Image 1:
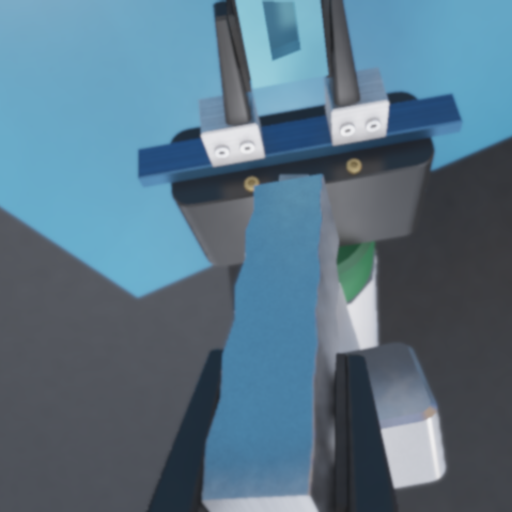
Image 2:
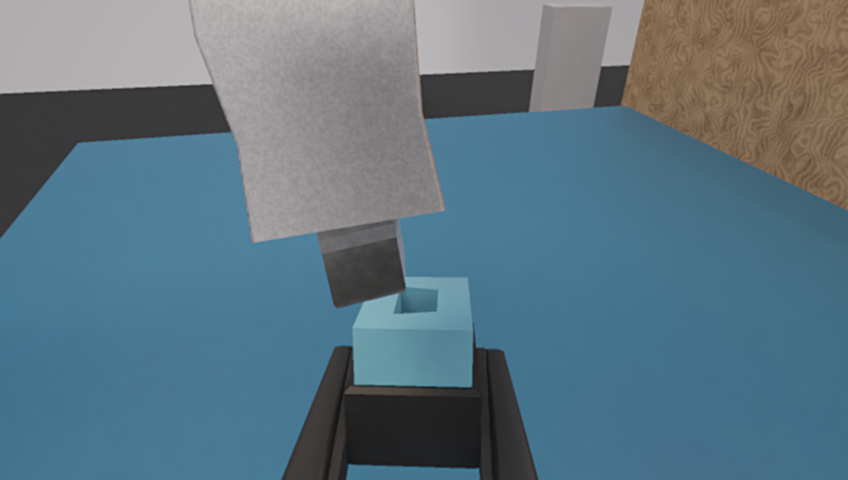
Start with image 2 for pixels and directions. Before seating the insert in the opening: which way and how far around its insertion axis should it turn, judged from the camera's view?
clockwise 5°

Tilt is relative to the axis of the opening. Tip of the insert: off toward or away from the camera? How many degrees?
Away, 3°

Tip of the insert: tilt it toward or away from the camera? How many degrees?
Toward, 3°

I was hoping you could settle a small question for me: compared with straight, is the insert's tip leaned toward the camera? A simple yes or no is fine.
No

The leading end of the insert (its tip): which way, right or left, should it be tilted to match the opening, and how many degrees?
Left, 9°

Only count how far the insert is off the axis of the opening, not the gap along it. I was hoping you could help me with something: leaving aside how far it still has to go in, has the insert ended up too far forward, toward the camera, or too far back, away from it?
forward

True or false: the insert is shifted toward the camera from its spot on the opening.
True

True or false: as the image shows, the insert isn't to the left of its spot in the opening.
False
